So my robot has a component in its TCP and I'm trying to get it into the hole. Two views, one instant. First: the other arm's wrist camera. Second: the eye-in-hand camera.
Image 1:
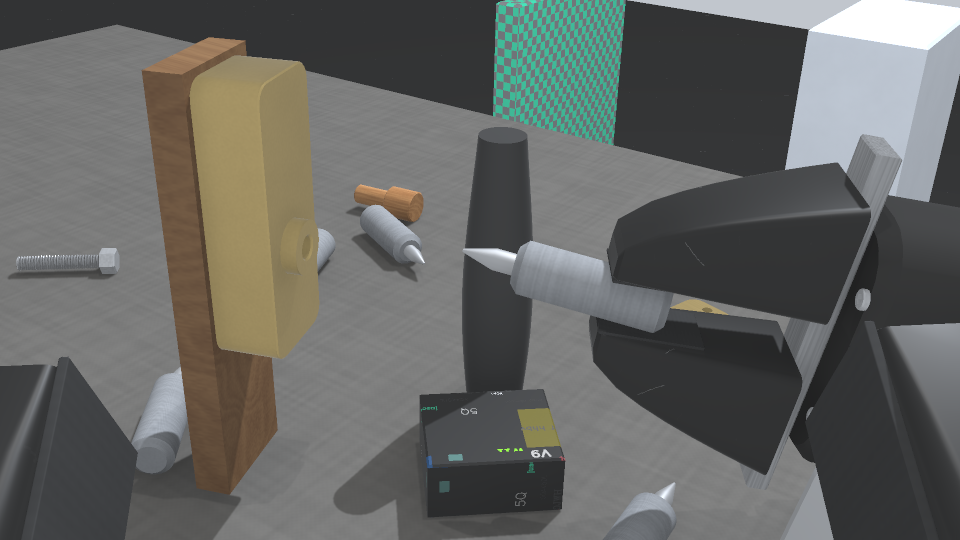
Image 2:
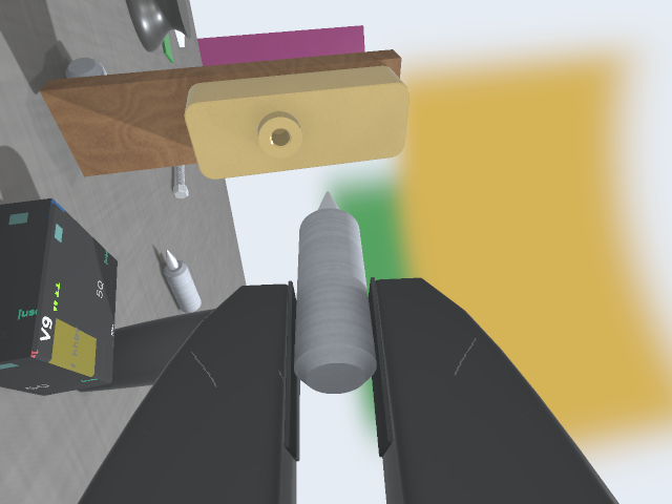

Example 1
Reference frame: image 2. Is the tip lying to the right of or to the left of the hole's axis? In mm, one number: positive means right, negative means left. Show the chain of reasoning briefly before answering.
Tip at (327, 192), hole at (280, 138)
Gap along the axis ≈ 44.7 mm
Pushed straight in, it lands at (303, 119)
Its miss has a component of 27.0 px right
Scale that way ≈ 2.93 px/mm
Offset = 27.0 / 2.93 = 9.2 mm
So: +9.2
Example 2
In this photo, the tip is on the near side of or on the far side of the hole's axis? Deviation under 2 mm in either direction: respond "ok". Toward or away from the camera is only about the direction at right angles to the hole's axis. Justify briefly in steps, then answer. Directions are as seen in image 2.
Image 2: tip at (327, 192), hole at (280, 138)
Image 1: tip at (462, 250), hole at (307, 247)
Let g be the gap along the axis, d the offset away from image 2's camera, and s the offset to the right in image 2
s ≈ 9.2 mm
In image 2 it looks 15.3 mm out along the axis: 0.45 g + 0.89 d - 0.06 s = 15.3
In image 1 it looks 37.9 mm out along the axis: 0.93 g + 0.3 d - 0.22 s = 37.9
Solving: g = 44.4 mm, d = -4.7 mm
So: near side
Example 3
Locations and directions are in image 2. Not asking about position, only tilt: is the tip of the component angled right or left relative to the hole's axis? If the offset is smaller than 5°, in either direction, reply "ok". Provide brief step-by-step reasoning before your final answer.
Tip at (327, 192)
50 mm back along its center line: (335, 365)
If it were straight, that would be at (382, 358)
The difference has a component of 47.0 px left
At about 5.99 px/mm, that's 47.0 / 5.99 = 7.8 mm
Its back end leans asin(7.8 / 50) = 9° that way, so its tip points right
So: right
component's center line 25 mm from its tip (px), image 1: (559, 277)
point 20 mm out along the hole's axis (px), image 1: (378, 257)
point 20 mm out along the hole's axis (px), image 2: (287, 167)
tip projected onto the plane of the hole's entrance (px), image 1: (296, 227)
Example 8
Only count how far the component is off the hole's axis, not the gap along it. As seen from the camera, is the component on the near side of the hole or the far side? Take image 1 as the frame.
near
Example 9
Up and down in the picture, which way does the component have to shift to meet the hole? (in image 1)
Down
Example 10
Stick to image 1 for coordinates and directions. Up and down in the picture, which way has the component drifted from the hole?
Up
